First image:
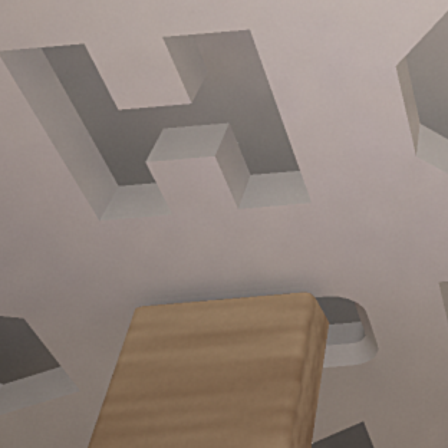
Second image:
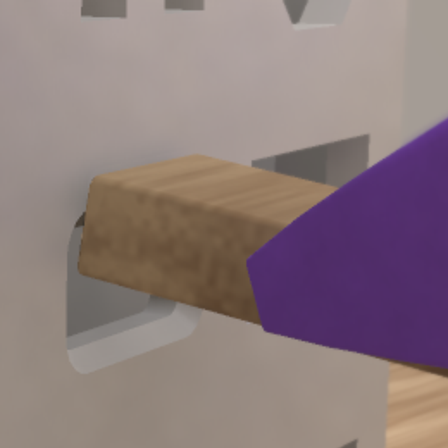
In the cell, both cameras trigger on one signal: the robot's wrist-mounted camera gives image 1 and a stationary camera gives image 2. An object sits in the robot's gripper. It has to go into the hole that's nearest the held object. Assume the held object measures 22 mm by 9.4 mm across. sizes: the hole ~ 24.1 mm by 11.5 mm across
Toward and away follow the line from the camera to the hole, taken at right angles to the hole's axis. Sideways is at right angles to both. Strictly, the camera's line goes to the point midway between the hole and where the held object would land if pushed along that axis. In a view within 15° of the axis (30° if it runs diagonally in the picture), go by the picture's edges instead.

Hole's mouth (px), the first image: (266, 338)
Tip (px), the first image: (235, 316)
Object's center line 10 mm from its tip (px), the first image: (214, 400)
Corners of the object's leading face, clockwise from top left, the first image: (131, 306), (312, 290), (331, 325), (163, 339)
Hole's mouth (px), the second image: (140, 276)
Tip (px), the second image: (140, 211)
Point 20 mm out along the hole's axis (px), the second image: (333, 296)
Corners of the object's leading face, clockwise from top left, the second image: (89, 176), (200, 152), (185, 244), (74, 276)
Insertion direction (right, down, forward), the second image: [-0.83, -0.13, 0.54]
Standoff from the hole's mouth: 0.9 mm
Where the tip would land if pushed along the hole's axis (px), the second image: (132, 211)
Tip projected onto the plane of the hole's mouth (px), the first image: (236, 309)
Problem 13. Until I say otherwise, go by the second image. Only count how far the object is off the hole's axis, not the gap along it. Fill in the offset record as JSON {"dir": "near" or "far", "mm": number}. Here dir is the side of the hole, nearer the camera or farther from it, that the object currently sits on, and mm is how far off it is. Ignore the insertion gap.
{"dir": "near", "mm": 3.0}
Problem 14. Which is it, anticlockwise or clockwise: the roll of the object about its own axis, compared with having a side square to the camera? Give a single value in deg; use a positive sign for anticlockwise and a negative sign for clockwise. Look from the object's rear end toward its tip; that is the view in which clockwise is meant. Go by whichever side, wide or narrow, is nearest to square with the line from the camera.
14
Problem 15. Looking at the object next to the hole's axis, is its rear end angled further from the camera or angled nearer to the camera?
Further
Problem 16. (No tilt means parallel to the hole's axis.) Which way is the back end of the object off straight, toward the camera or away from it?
Away from the camera, by 2°.
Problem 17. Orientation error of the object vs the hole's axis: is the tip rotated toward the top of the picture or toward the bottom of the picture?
Up
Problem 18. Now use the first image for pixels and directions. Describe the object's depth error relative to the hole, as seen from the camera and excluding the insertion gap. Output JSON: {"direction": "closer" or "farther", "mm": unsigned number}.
{"direction": "closer", "mm": 5.1}
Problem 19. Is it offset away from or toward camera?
Toward
